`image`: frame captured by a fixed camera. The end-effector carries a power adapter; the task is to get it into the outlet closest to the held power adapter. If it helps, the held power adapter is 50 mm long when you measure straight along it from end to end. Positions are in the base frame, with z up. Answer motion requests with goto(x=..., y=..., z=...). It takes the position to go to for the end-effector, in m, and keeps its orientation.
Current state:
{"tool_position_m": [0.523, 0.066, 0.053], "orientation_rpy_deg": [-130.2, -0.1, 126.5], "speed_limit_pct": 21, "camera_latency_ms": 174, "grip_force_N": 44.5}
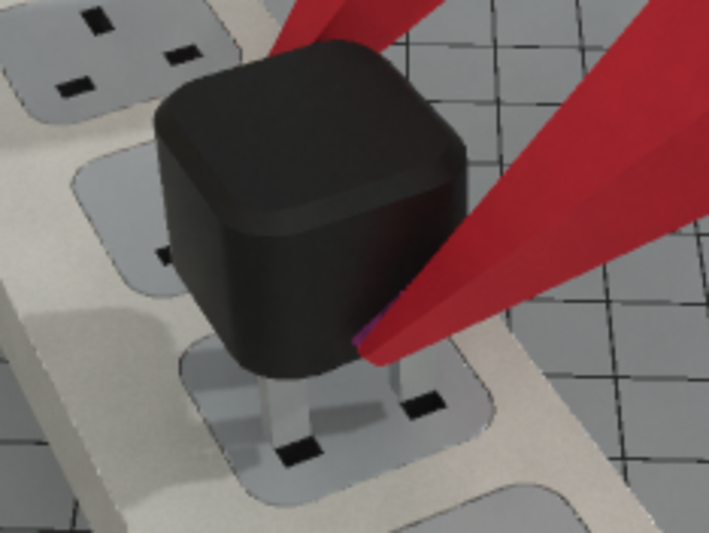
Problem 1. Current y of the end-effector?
0.066 m

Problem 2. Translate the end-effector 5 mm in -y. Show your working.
Now at [0.523, 0.066, 0.053]
Move by [0.000, -0.005, 0.000]
x: 0.523 + 0.000 = 0.523
y: 0.066 - 0.005 = 0.061
z: 0.053 + 0.000 = 0.053
=> goto(x=0.523, y=0.061, z=0.053)

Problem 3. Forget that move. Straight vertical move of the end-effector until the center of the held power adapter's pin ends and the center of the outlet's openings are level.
goto(x=0.523, y=0.066, z=0.050)
